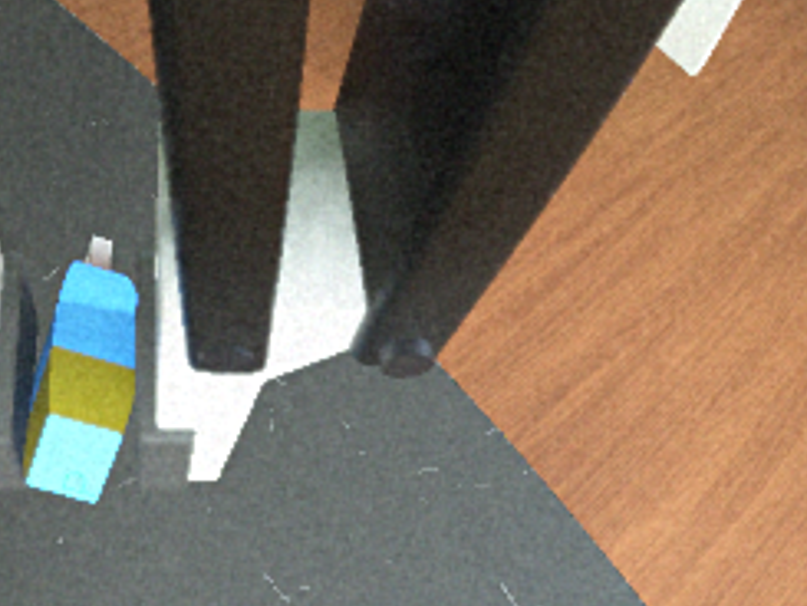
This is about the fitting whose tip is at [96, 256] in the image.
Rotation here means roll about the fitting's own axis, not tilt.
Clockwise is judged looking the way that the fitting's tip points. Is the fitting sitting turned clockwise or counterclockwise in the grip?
clockwise
